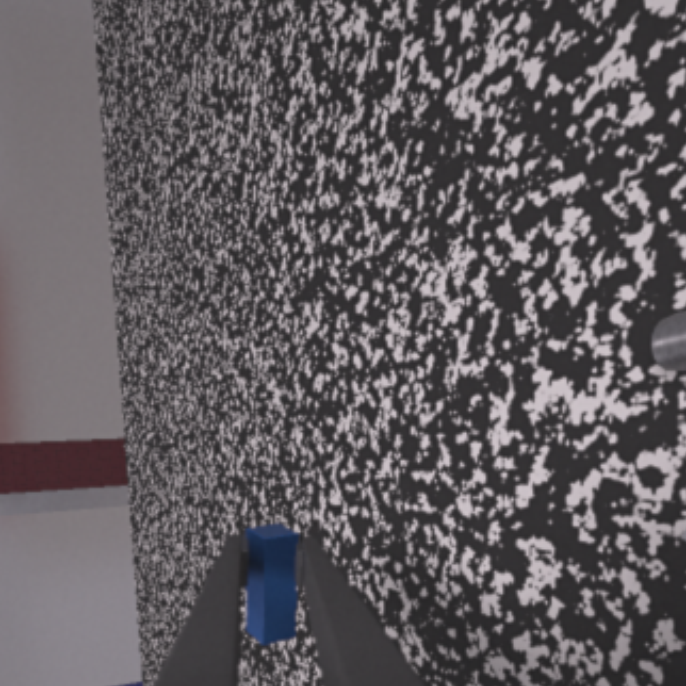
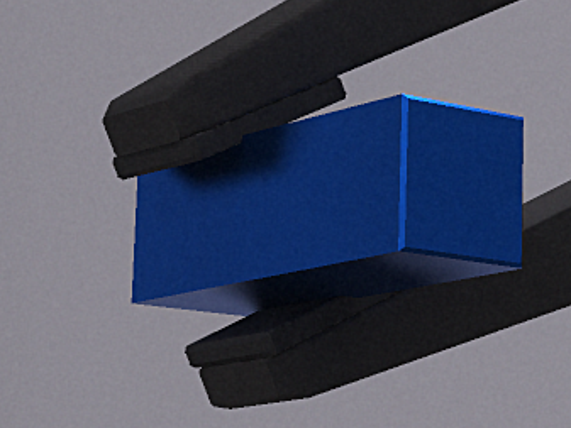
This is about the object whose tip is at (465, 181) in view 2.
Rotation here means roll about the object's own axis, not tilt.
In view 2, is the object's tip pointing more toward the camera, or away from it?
Toward

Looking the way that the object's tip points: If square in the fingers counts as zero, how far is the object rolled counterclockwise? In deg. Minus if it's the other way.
27
